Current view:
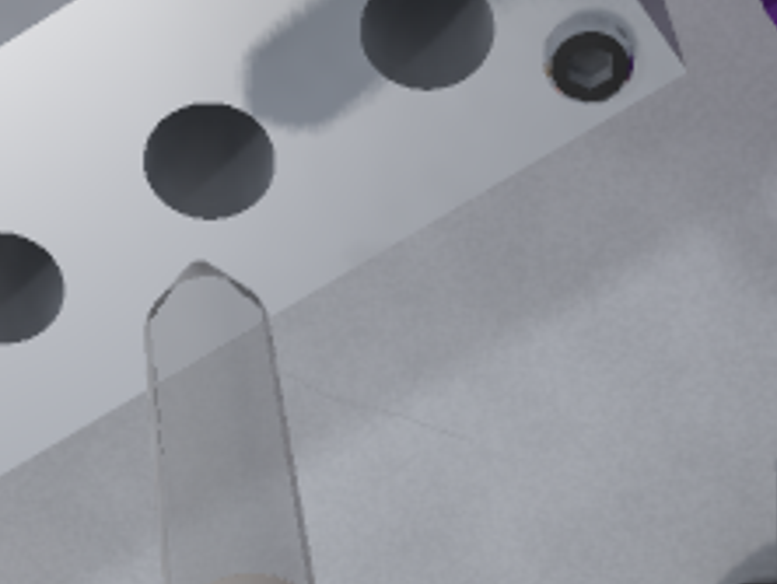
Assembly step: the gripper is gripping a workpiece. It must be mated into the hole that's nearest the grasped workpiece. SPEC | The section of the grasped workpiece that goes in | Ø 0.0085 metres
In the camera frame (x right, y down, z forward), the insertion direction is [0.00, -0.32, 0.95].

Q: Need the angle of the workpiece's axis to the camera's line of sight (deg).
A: 31°
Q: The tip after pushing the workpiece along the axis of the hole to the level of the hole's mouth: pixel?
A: (209, 161)
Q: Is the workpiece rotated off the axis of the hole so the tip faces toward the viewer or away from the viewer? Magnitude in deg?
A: Away, 2°
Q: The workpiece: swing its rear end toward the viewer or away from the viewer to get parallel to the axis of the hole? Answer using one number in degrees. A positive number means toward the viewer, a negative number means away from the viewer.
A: -2
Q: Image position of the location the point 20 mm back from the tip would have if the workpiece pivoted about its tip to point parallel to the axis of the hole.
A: (184, 450)
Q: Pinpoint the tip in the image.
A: (199, 273)
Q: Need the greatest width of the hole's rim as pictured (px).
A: 132 px
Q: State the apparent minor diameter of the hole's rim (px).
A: 116 px
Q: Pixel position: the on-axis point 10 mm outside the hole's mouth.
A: (203, 231)
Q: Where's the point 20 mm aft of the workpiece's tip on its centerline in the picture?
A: (220, 441)
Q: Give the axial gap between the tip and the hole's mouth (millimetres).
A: 15.6 mm
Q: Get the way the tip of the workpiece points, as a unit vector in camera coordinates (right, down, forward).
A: [-0.11, -0.29, 0.95]
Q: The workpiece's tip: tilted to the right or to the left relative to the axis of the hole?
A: Left
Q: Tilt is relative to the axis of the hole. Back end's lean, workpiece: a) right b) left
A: a
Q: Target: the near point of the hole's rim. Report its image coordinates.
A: (214, 102)
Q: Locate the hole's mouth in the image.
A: (209, 161)
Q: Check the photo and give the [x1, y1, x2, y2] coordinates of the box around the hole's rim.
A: [143, 102, 275, 219]
